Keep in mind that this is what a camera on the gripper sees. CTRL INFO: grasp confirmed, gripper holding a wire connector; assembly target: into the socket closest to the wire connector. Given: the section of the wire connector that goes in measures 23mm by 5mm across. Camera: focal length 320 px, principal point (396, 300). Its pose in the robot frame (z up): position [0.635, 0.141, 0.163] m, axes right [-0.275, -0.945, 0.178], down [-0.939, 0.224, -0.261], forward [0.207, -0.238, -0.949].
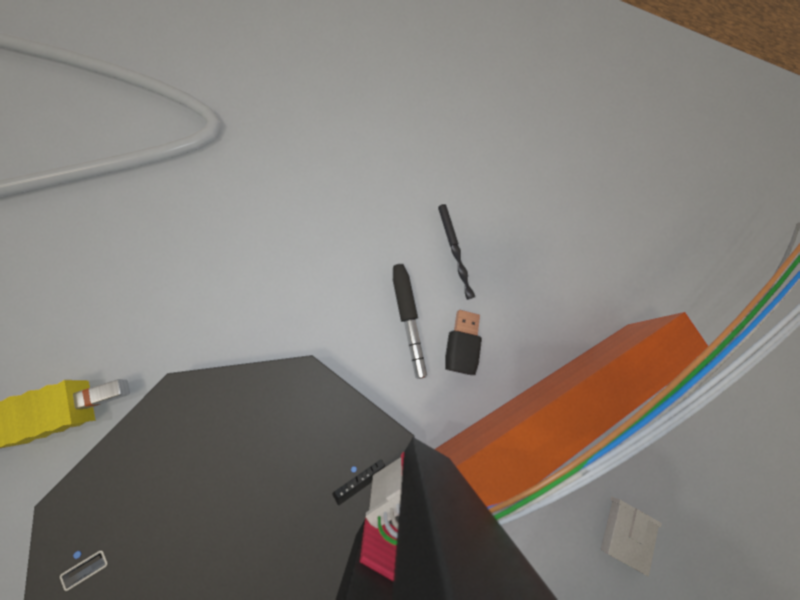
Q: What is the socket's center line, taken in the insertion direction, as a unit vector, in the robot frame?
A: [0.00, 0.00, -1.00]
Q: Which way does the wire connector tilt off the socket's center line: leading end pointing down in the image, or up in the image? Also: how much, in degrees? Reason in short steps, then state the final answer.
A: Leading end at (399, 465)
10 mm back along its center line: (399, 478)
If it were straight, that would be at (404, 471)
The difference has a component of 7.5 px down in the image
At about 2.89 px/mm, that's 7.5 / 2.89 = 2.6 mm
Its tail end leans asin(2.6 / 10) = 15° that way, so its leading end points up in the image
So: Up, 15°
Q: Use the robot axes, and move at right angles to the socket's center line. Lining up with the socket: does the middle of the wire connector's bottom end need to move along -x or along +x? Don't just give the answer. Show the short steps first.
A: Move right ≈ -15.5 mm, along [-0.28, -0.96, 0.00]
Move down in the image ≈ 6.8 mm, along [-0.96, 0.28, 0.00]
x: -15.5 × -0.28 + 6.8 × -0.96 = -2.2 mm
So: -x
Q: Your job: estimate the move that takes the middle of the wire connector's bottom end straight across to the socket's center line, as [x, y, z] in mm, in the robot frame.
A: [-2.2, 16.8, 0.0]
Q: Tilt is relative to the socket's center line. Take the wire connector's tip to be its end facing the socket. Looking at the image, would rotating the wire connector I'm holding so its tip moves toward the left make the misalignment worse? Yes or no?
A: No
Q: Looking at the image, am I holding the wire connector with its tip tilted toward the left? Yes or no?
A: No
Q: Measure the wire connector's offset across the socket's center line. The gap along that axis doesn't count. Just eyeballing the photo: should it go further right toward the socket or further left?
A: It should go further left.
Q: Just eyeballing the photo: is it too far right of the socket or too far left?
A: It's too far right.
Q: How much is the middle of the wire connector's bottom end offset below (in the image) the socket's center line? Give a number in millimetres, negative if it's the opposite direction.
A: -6.8
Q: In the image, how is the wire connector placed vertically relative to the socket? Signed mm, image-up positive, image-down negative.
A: +6.8 mm
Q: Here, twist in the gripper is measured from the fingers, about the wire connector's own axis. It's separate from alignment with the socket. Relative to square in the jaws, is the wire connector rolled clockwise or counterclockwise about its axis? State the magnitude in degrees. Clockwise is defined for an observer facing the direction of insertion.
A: Clockwise, 27°
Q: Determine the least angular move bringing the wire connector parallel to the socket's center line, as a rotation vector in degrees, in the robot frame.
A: [13, 12, 0]
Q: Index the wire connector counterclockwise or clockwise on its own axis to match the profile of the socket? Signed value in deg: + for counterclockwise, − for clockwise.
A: -3
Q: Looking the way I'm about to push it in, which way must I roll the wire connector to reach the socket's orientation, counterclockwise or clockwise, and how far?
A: Clockwise, 3°.
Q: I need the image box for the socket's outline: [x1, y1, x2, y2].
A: [331, 458, 388, 506]
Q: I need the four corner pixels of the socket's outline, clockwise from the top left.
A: (331, 493), (381, 458), (388, 470), (338, 506)
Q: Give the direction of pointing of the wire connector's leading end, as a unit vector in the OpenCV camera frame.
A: [-0.01, 0.00, 1.00]
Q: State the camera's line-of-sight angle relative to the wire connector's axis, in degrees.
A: 27°
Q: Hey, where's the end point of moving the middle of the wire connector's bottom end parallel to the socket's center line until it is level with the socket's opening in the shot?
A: (397, 462)
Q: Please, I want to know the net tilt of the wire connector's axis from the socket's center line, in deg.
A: 18°
